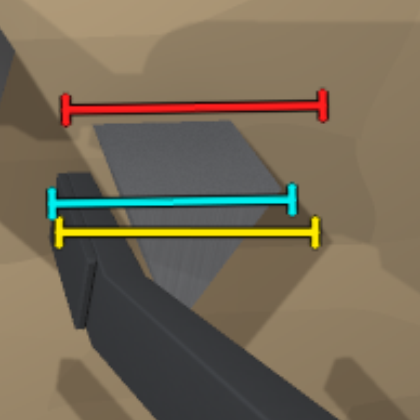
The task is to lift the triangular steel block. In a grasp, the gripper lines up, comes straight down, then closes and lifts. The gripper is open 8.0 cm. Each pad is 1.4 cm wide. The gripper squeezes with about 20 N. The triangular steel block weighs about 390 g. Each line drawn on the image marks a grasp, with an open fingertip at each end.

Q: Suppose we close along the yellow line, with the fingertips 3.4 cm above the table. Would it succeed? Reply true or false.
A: true
